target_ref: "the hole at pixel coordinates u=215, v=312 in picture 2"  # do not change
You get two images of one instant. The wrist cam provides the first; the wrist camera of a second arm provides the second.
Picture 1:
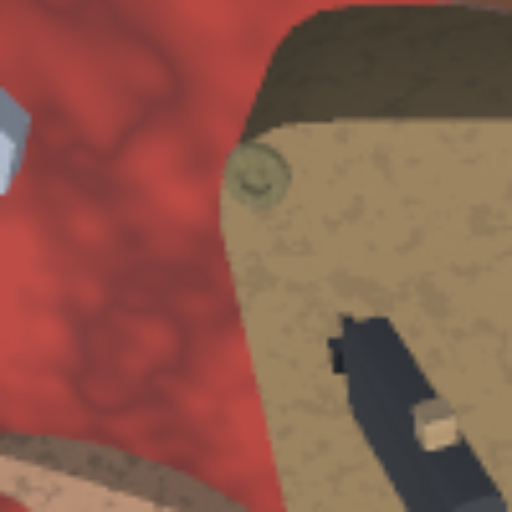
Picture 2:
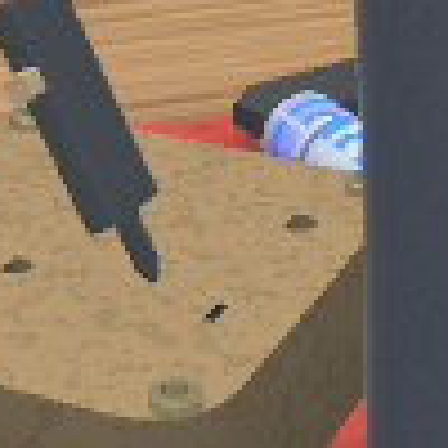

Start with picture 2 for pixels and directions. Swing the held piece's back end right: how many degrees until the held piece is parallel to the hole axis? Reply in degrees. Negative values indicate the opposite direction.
25.0

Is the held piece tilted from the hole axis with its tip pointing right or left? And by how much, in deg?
Right, 25.0 degrees

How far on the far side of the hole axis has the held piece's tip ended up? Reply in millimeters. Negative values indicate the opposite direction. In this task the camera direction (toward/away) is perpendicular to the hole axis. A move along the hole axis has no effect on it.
-9

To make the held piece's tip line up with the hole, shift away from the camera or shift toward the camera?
Away

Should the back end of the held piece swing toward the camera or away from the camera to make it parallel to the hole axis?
Toward

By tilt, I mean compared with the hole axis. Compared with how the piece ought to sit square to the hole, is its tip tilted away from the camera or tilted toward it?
Toward it

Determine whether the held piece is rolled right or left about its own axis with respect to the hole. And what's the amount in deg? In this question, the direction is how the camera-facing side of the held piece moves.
Can't tell exactly from this view: probably between 16.0 degrees left and 18.0 degrees right. I'd look again from closer, or from another side.

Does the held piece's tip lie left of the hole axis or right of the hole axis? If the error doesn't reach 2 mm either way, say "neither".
Left
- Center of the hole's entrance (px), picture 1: [337, 355]
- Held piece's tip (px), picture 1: [341, 320]
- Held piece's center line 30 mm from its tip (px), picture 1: [440, 484]
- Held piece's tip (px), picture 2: [155, 281]
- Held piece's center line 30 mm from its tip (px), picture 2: [56, 68]
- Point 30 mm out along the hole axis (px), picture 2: [219, 102]
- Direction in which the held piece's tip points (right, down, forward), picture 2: [0.42, 0.90, 0.08]
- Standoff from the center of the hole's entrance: 9 mm
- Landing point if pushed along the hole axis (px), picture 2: [155, 343]
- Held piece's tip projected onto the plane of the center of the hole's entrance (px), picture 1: [354, 274]
